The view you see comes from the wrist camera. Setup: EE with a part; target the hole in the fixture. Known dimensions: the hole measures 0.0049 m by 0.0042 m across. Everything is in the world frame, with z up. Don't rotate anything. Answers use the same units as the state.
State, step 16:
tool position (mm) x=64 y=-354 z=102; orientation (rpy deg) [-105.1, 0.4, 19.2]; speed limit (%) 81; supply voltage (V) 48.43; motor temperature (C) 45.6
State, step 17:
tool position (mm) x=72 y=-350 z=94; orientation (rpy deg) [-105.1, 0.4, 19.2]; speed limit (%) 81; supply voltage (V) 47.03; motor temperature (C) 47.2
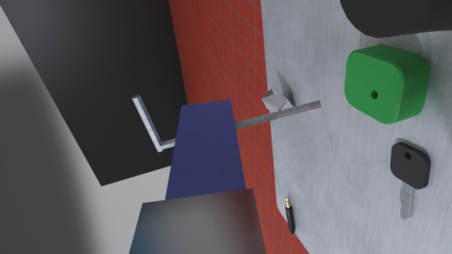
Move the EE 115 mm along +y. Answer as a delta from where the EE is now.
x=0 y=115 z=0
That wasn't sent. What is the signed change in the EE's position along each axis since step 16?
x=8 y=4 z=-8
